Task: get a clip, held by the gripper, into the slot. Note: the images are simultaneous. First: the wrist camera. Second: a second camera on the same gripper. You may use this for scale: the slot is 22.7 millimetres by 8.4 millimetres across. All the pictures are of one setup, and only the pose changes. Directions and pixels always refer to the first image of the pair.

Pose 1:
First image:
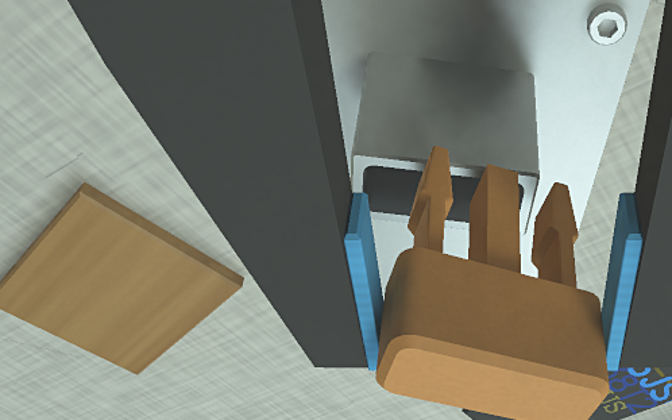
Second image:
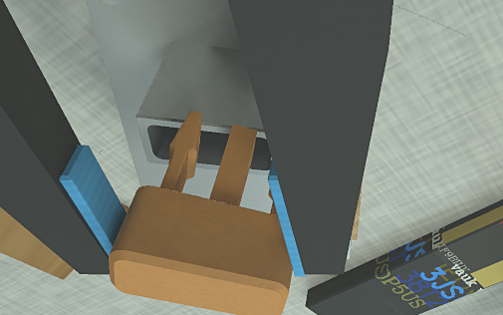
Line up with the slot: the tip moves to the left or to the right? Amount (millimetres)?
Left, 7.1 mm
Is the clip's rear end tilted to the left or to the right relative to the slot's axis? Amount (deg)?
0 degrees
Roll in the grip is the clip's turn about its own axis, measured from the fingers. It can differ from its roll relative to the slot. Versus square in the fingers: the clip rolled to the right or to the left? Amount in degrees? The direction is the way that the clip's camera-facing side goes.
Right, 20 degrees
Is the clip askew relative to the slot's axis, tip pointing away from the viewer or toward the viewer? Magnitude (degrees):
0 degrees
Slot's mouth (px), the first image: [442, 197]
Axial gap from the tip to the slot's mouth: 1.5 mm

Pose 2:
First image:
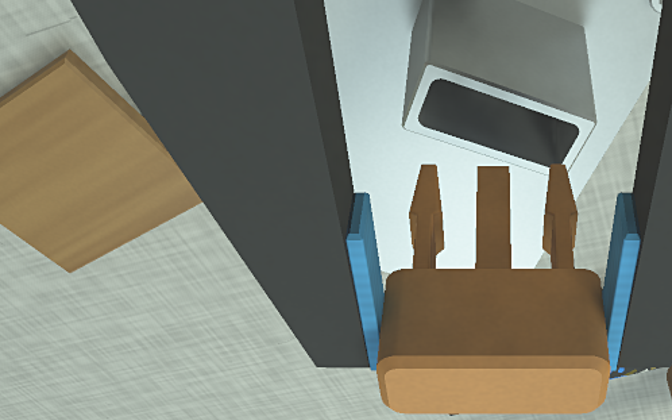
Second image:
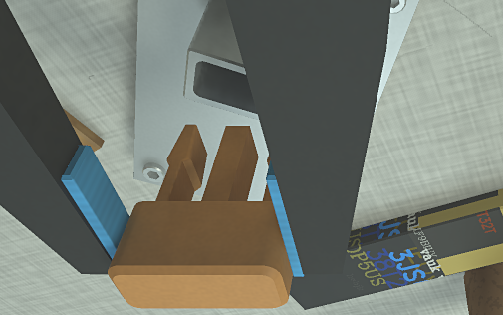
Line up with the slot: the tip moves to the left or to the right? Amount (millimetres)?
Right, 0.9 mm
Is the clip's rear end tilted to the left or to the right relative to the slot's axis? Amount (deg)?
0 degrees
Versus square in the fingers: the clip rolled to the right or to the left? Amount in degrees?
0 degrees
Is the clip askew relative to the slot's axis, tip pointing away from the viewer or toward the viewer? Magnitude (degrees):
0 degrees
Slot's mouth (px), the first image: [499, 125]
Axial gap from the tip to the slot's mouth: 10.5 mm

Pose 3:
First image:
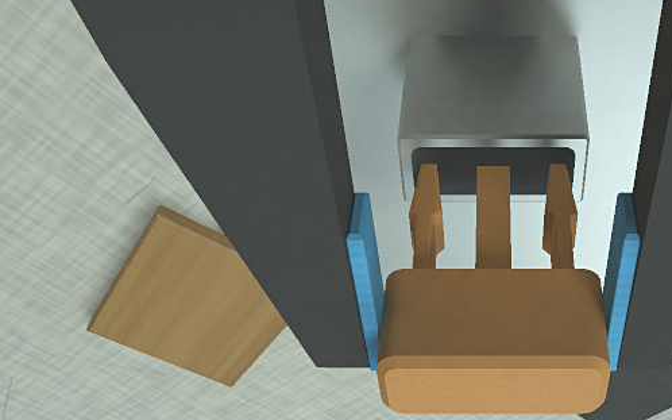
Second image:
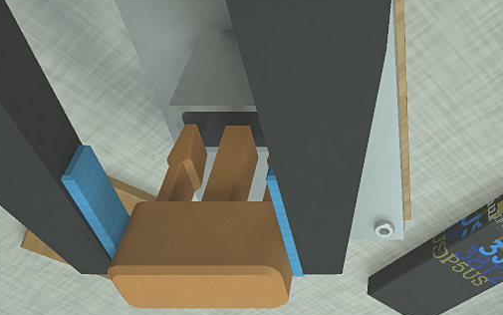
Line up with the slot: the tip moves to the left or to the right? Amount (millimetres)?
0.0 mm
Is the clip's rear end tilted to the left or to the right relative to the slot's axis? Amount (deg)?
0 degrees
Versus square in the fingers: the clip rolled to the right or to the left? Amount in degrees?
0 degrees
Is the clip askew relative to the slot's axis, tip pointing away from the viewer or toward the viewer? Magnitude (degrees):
0 degrees
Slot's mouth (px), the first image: [493, 171]
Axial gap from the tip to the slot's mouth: 3.0 mm

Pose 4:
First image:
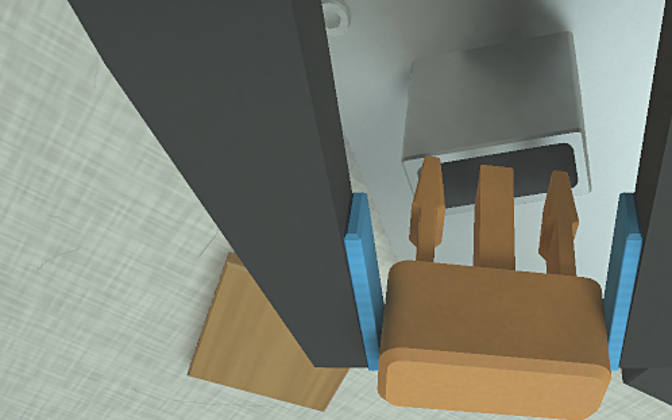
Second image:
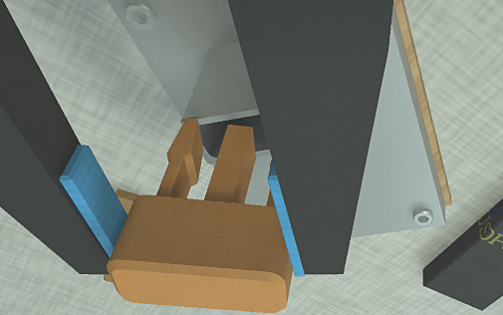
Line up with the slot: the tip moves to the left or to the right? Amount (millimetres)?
Right, 0.7 mm
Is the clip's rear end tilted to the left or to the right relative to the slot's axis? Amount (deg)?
0 degrees
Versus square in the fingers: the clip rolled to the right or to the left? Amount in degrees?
Right, 8 degrees
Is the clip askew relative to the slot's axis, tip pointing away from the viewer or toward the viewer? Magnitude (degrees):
0 degrees
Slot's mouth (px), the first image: [498, 177]
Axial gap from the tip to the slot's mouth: 5.3 mm

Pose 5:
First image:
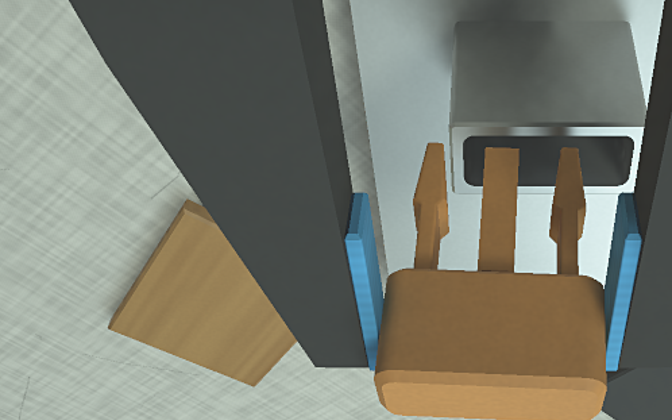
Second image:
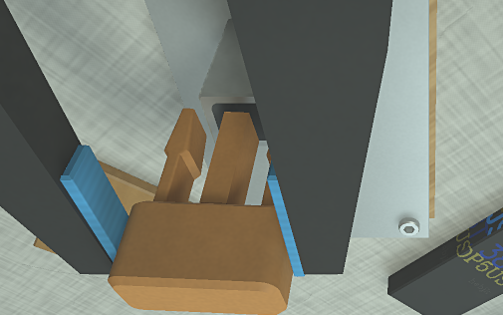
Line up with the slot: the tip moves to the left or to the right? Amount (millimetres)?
Right, 6.1 mm
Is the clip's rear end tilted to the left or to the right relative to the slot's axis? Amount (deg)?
Left, 3 degrees
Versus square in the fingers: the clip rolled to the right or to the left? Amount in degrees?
0 degrees
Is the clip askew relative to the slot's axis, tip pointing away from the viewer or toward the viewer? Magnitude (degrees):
Toward, 9 degrees
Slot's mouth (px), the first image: [547, 161]
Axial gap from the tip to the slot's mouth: 1.2 mm
